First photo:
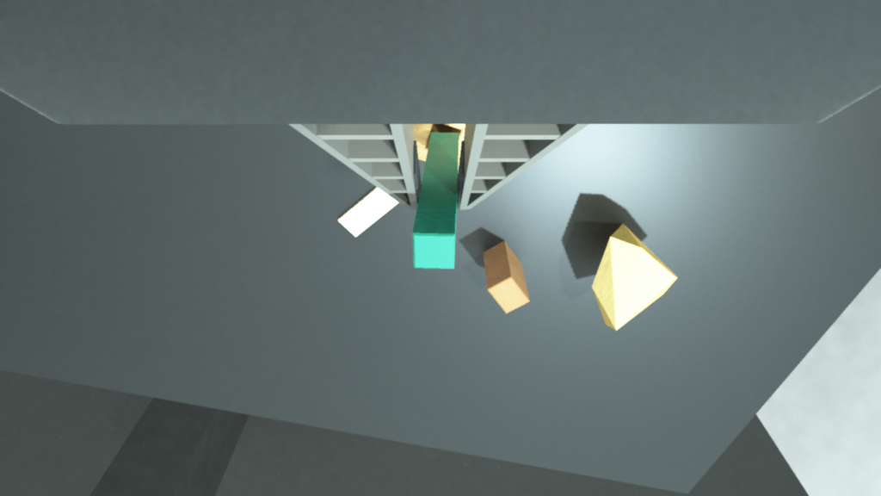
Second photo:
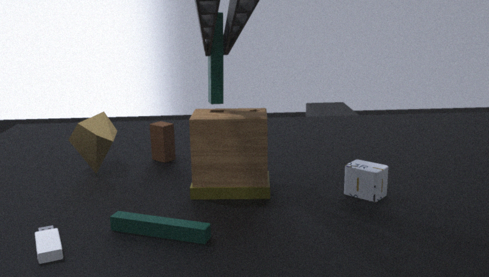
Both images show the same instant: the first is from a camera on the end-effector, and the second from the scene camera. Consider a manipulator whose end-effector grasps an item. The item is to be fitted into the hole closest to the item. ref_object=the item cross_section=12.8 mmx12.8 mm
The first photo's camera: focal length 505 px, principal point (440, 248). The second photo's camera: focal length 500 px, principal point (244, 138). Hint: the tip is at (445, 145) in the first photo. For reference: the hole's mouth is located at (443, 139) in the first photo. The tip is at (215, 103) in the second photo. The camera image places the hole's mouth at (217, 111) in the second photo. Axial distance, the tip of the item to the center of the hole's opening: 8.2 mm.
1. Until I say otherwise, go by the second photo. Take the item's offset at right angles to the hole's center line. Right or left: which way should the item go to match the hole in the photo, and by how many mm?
Right, 1.0 mm
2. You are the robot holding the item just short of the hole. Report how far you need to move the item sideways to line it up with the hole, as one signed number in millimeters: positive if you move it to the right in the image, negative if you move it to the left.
+1.0 mm
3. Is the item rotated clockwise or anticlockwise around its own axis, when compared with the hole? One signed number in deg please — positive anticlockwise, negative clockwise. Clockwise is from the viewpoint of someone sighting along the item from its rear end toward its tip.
+18.0
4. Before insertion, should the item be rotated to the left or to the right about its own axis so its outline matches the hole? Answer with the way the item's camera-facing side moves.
Left
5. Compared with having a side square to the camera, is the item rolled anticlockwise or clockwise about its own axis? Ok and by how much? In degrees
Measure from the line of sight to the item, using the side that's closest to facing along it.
Can't tell exactly from this view: probably between 8.0° clockwise and 30.0° anticlockwise. I'd look again from closer, or from another side.
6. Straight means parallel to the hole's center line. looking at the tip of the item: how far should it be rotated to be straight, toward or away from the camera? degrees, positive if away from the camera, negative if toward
+1.7°
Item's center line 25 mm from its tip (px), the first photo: (442, 167)
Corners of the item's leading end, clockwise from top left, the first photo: (432, 133), (458, 133), (457, 157), (432, 157)
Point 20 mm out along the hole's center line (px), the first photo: (442, 154)
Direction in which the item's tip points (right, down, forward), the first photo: [0.05, -0.54, 0.84]
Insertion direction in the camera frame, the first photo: [0.02, -0.52, 0.86]
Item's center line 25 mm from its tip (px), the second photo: (215, 78)
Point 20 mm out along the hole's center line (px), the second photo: (216, 91)
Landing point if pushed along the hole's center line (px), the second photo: (216, 111)
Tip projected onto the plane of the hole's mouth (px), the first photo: (445, 139)
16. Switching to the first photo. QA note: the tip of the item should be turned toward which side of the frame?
Left
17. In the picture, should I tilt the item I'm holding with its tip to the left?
Yes
